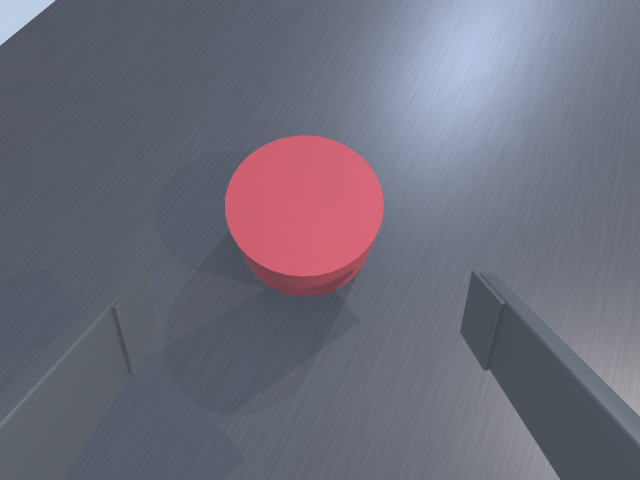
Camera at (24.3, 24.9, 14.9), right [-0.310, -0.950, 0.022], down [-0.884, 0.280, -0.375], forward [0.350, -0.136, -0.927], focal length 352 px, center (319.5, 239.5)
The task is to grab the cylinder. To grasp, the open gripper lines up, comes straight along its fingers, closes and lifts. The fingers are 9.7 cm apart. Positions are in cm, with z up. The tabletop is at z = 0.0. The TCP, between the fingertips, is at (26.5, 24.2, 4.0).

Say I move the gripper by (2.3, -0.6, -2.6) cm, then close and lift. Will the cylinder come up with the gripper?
Yes

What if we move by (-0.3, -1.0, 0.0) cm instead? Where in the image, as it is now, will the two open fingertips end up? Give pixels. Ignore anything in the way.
(187, 304) and (497, 301)

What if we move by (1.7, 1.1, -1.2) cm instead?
(129, 277) and (402, 275)

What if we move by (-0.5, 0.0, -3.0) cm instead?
(188, 334) and (439, 331)

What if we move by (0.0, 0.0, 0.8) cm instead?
(141, 299) and (476, 296)

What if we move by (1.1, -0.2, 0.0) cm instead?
(155, 270) and (455, 268)

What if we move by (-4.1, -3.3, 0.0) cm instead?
(294, 409) and (633, 403)

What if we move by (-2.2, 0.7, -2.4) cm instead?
(171, 386) and (448, 382)
